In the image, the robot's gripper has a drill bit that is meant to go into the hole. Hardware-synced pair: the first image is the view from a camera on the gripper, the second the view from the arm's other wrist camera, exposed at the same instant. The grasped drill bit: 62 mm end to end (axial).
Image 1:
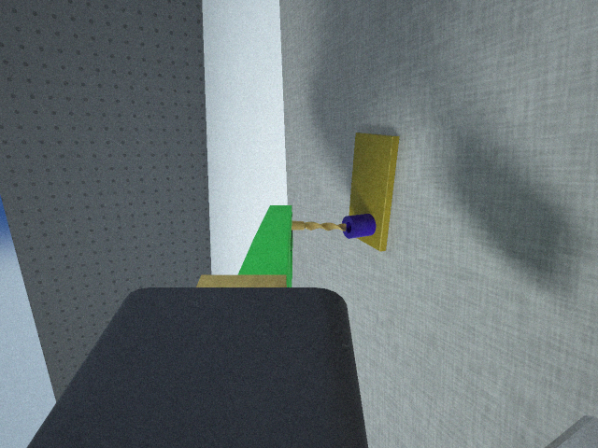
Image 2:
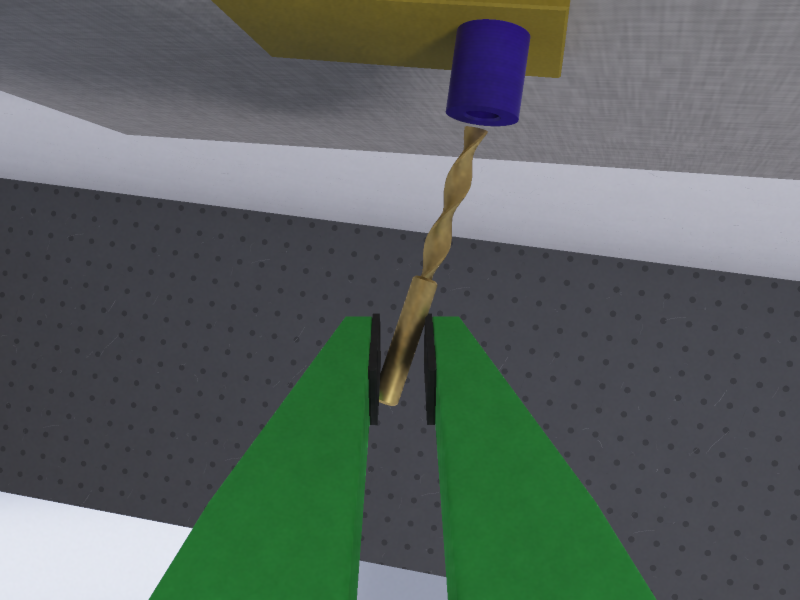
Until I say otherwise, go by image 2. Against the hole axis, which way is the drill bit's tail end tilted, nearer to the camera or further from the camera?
Nearer
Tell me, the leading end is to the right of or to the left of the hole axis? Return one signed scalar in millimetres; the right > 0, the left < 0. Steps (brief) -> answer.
Leading end at (476, 129), hole at (481, 116)
Gap along the axis ≈ 3.2 mm
Pushed straight in, it lands at (478, 114)
Its miss has a component of 3.9 px to the left
Scale that way ≈ 4.64 px/mm
Offset = 3.9 / 4.64 = 0.8 mm
Answer: -0.8
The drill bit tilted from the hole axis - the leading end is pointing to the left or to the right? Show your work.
Leading end at (476, 129)
50 mm back along its center line: (402, 349)
If it were straight, that would be at (444, 358)
The difference has a component of 42.1 px to the left
At about 4.65 px/mm, that's 42.1 / 4.65 = 9.1 mm
Its tail end leans asin(9.1 / 50) = 10° that way, so its leading end points to the right
Answer: Right
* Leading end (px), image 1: (345, 227)
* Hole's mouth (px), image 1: (348, 227)
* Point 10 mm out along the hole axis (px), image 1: (335, 229)
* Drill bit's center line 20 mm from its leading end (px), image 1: (321, 226)
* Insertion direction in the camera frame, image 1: [0.90, -0.10, 0.44]
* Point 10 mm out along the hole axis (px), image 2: (475, 162)
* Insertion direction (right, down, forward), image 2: [0.14, -0.99, -0.02]
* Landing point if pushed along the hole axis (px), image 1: (348, 226)
